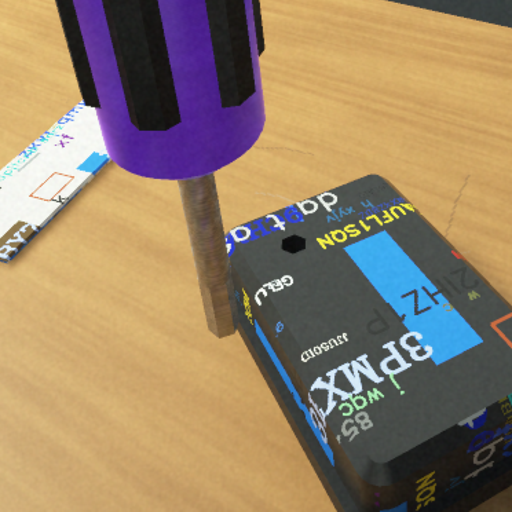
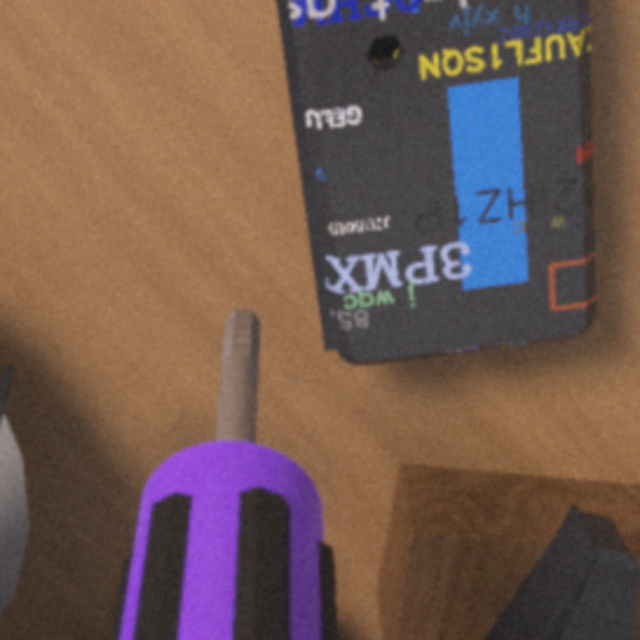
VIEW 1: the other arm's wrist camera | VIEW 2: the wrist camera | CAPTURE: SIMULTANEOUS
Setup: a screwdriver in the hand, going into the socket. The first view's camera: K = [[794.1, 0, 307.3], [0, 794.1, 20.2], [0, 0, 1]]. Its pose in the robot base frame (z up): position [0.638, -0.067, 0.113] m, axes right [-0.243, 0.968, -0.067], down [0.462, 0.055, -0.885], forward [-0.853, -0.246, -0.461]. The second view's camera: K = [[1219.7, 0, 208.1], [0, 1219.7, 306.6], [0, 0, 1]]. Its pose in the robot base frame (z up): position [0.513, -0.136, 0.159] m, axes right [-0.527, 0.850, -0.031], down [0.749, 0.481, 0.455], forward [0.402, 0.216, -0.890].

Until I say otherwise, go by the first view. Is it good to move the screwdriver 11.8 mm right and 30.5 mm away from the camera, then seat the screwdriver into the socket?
Not yet. Tilt the screwdriver's tail end 5° away from the camera, pivoting on its tip. Twist it 9° counterclockwise, as seen from its tail end. Then make that move, and slide it straight in.
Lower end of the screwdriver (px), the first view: (224, 326)
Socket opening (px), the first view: (293, 244)
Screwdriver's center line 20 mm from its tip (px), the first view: (203, 217)
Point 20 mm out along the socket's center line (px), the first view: (284, 151)
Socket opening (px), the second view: (385, 53)
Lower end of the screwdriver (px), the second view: (243, 321)
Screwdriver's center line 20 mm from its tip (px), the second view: (237, 422)
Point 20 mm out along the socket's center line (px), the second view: (404, 104)
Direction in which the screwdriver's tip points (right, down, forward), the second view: [0.06, -0.52, 0.85]
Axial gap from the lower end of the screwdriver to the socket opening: 16.3 mm
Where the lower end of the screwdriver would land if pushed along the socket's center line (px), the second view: (243, 263)
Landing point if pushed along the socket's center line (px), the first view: (237, 408)
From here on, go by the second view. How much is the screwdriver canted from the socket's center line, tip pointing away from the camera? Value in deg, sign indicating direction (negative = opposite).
-4
